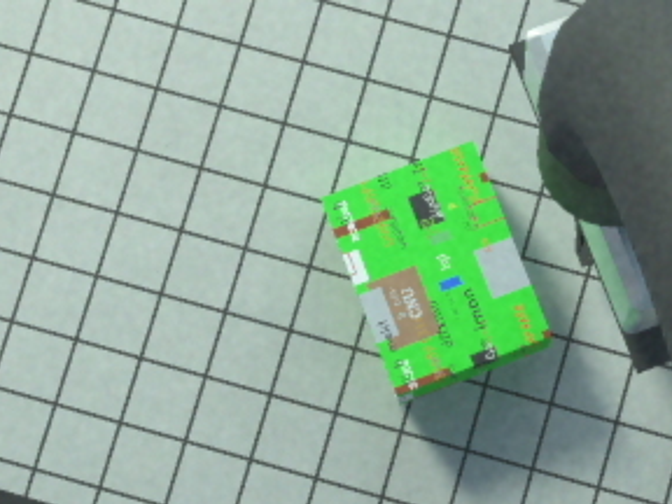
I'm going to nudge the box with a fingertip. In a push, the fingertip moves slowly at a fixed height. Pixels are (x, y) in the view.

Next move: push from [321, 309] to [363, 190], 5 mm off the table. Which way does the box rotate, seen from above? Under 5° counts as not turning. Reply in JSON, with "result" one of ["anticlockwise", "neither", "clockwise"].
{"result": "clockwise"}
